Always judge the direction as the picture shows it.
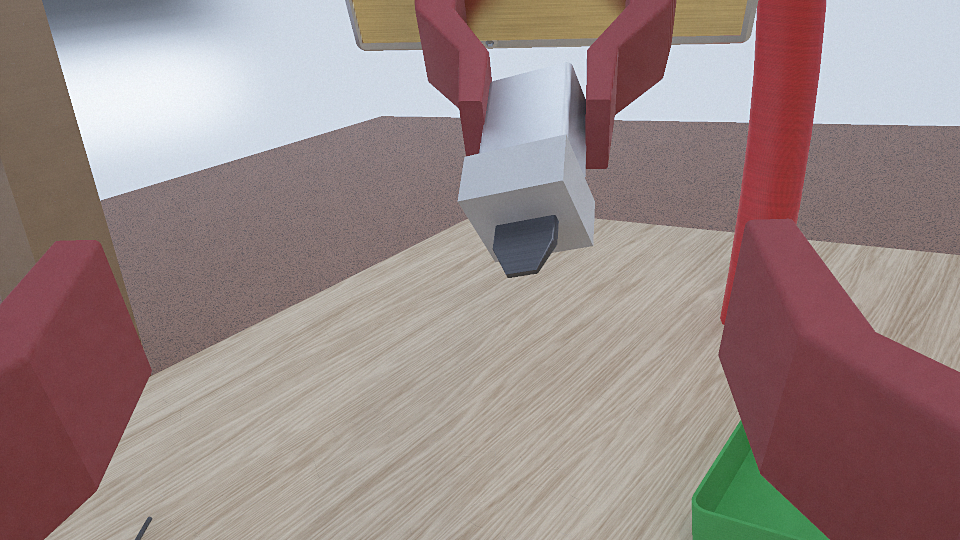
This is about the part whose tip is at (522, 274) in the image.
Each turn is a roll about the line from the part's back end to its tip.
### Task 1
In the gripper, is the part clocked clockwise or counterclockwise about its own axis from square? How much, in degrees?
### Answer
counterclockwise, 17 degrees
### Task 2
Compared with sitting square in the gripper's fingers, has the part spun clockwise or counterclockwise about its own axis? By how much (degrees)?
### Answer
counterclockwise, 17 degrees
